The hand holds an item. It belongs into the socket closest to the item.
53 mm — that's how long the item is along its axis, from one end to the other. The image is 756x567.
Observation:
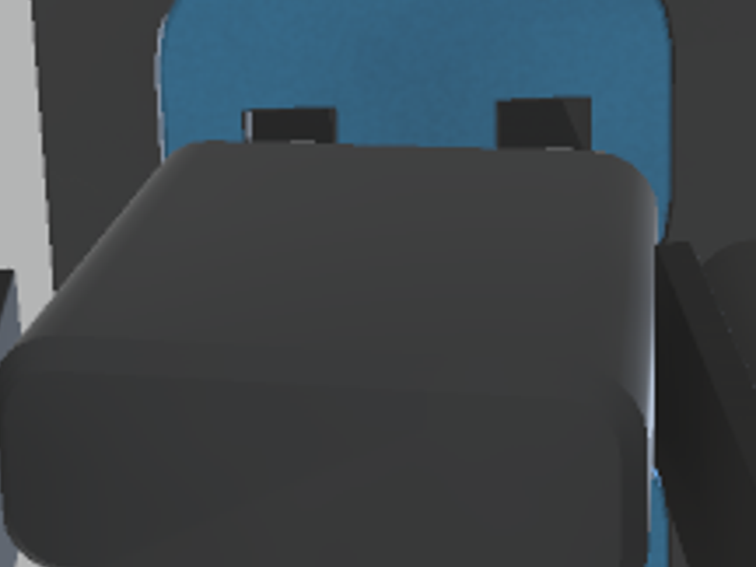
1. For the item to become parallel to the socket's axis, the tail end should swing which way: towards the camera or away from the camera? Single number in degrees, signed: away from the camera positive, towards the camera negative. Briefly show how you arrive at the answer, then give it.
Tip at (429, 167)
50 mm back along its center line: (313, 462)
If it were straight, that would be at (494, 487)
The difference has a component of 47.9 px towards the camera
At about 16.23 px/mm, that's 47.9 / 16.23 = 3.0 mm
Its tail end leans asin(3.0 / 50) = 3° that way, so its tip points away from the camera
So: 3

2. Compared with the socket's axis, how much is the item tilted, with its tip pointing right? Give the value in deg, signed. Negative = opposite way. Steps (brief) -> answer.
Tip at (429, 167)
50 mm back along its center line: (313, 462)
If it were straight, that would be at (494, 487)
The difference has a component of 173.2 px left
At about 17.92 px/mm, that's 173.2 / 17.92 = 9.7 mm
Its tail end leans asin(9.7 / 50) = 11° that way, so its tip points right
So: 11
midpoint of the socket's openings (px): (416, 135)
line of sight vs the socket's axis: 20 degrees
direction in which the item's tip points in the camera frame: [0.20, -0.21, 0.96]
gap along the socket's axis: 10.1 mm
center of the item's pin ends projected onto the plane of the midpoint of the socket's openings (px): (421, 125)
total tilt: 12 degrees
